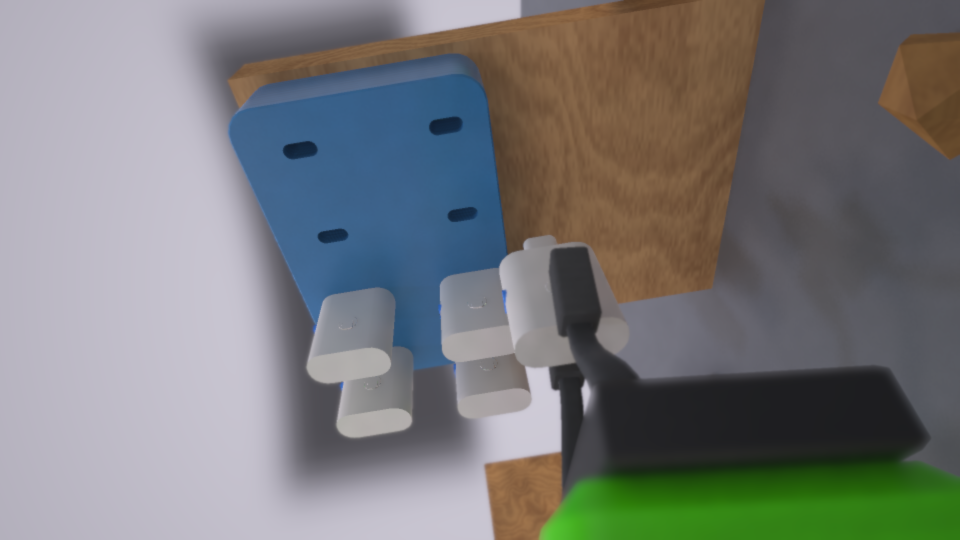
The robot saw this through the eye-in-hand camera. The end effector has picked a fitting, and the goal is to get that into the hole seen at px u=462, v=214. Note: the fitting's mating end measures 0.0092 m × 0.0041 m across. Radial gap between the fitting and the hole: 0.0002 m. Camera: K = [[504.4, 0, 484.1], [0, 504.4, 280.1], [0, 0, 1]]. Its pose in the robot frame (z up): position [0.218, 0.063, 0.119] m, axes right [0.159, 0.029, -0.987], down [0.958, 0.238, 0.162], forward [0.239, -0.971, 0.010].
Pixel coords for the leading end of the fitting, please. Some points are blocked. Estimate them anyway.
(539, 242)
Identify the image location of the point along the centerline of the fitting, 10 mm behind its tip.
(546, 263)
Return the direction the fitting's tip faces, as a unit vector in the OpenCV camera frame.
[-0.09, -0.61, 0.79]
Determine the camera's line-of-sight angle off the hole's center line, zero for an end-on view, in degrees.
30°
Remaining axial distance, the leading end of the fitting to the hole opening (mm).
21.2 mm
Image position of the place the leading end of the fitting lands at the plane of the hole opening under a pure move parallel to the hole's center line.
(527, 205)
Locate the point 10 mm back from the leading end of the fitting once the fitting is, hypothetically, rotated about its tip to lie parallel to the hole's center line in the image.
(546, 263)
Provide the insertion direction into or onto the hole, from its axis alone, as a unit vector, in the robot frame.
[-0.41, -0.91, 0.00]
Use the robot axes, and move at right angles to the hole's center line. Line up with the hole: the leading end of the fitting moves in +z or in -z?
+z
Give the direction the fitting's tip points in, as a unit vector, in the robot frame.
[-0.41, -0.91, 0.00]
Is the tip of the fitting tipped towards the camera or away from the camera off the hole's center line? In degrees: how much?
0°
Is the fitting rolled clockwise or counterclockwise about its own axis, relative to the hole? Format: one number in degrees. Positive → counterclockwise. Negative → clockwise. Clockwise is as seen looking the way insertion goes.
0
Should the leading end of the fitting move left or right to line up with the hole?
left
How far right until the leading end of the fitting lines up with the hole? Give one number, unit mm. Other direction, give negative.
-20.2
